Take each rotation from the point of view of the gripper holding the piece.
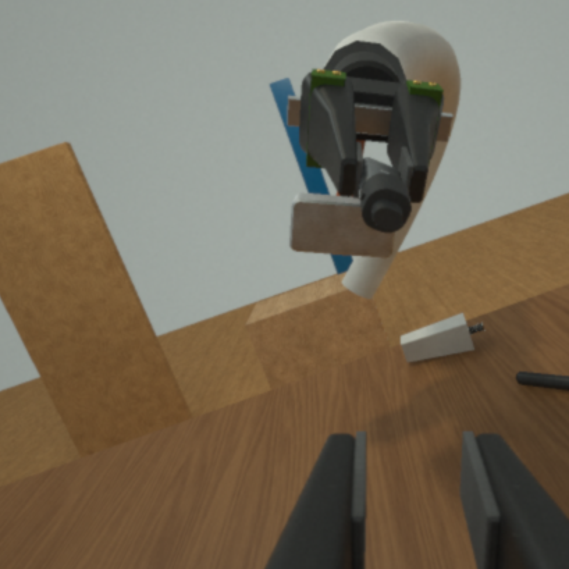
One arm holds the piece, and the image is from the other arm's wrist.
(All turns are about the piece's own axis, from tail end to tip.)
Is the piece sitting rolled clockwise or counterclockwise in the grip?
Counterclockwise

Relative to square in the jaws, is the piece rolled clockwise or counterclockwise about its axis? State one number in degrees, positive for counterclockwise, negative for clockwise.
17.2
